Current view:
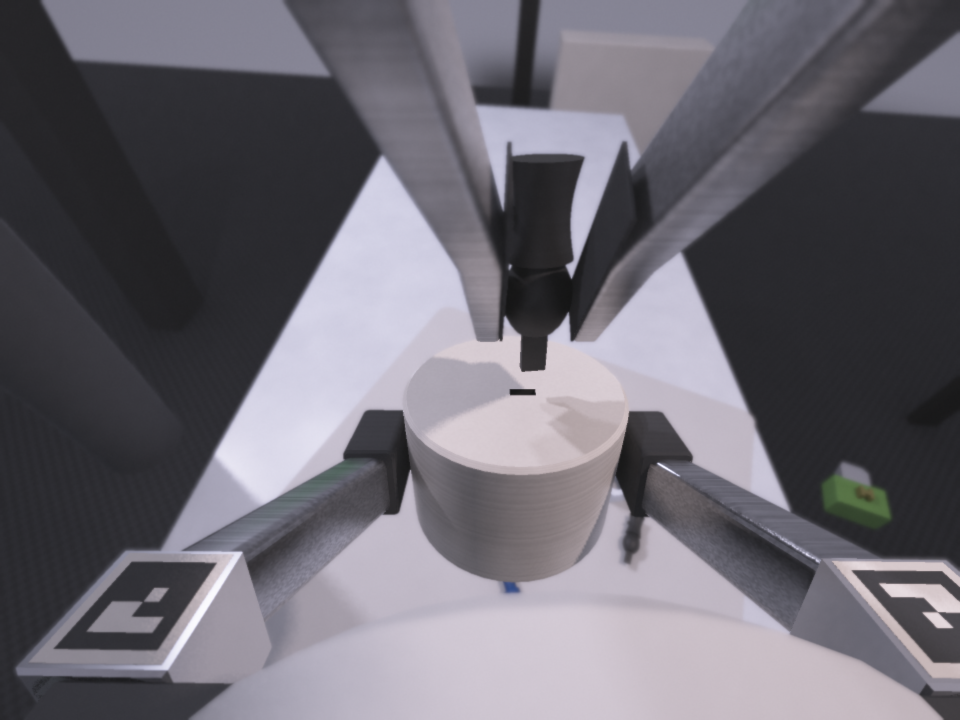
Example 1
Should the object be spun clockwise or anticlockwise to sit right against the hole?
clockwise
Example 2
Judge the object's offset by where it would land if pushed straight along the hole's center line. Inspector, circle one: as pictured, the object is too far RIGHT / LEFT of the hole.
Right
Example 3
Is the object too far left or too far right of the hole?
right
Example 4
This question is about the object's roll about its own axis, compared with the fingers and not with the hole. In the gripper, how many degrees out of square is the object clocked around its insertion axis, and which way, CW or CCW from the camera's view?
8° CCW
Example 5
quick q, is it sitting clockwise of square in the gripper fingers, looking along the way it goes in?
no
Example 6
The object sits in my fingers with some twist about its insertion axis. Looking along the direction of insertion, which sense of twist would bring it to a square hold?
Clockwise
